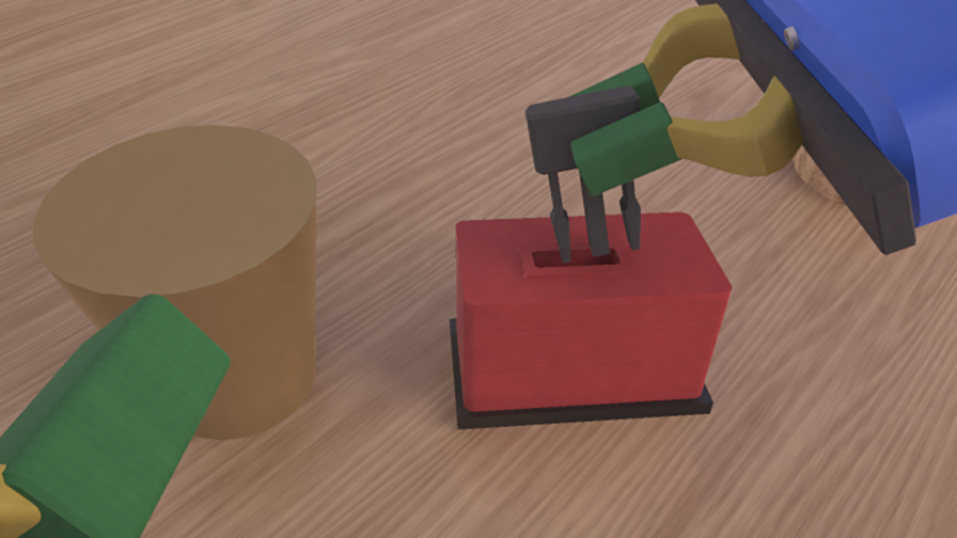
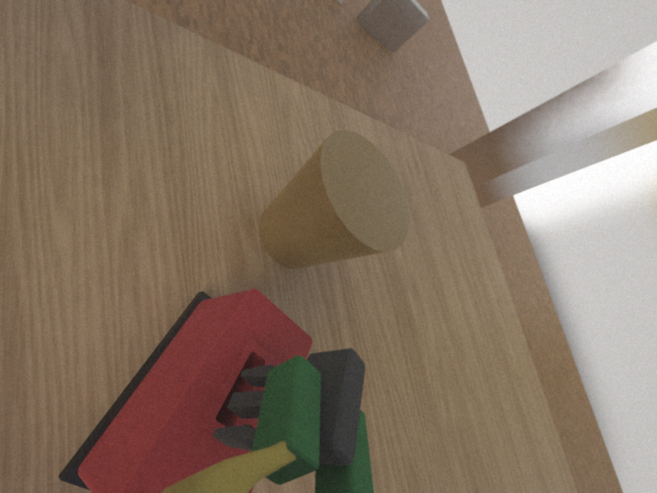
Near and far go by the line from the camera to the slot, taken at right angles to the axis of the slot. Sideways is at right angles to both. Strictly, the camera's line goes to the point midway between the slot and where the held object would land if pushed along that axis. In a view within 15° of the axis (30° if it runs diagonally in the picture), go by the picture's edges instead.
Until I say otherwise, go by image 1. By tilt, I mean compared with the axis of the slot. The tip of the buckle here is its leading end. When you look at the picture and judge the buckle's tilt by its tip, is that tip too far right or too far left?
The tip is too far right.

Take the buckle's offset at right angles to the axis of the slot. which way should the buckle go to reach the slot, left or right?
left

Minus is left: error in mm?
6.3 mm

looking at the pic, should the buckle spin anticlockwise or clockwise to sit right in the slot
anticlockwise

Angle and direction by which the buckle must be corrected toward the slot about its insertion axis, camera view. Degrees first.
3° counterclockwise

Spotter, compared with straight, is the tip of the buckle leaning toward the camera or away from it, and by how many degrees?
Toward the camera, 4°
